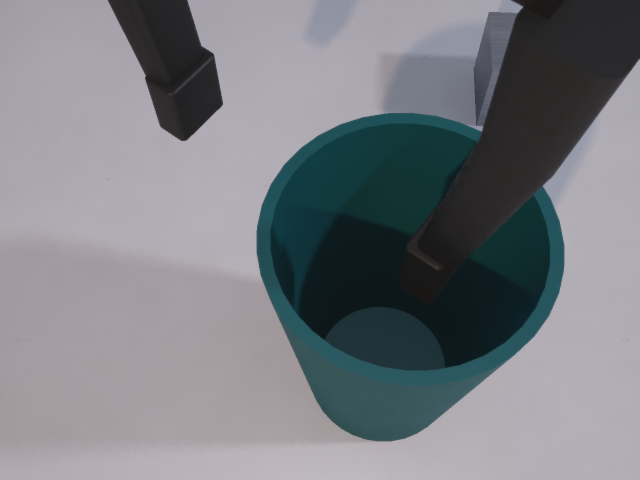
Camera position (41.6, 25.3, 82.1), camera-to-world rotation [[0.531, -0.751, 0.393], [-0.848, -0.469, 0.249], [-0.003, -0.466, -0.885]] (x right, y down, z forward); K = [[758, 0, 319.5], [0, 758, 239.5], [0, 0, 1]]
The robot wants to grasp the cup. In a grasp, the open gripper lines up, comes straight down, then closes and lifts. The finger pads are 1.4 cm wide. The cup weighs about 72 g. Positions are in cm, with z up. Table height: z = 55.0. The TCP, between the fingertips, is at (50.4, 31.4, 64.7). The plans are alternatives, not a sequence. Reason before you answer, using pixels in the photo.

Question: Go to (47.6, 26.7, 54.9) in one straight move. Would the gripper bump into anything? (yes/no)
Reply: Path of the gripper's tip: (304, 188) to (378, 453)
Height above the table: 9.7 cm to -0.1 cm
After 3.0 cm, a finger hits the cup at (490, 350).
Answer: yes

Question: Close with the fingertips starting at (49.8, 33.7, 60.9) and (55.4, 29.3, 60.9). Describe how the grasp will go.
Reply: Open fingertips: (235, 232) and (440, 167)
Their height above the table: 5.9 cm
Way in: clear.
The fingers overlap it by 4.5 cm from their tips.
They only catch its edge, so the first finger pushes it aside.
Answer: A finger catches its edge, and pushes it aside.

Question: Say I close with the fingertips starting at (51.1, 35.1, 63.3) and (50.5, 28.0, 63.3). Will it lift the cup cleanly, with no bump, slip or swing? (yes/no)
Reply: Open fingertips: (214, 141) and (410, 270)
Their height above the table: 8.3 cm
Way in: clear.
The fingers overlap it by 2.2 cm from their tips.
Width at the pads: 0.6 cm
Once gripped, the pads press on it about 5° from head-on.
Weight: about 72 g
Center of mass: (391, 318), 3.5 cm horizontally from the middle of where it's gripped
The pads can hold that.
Answer: yes
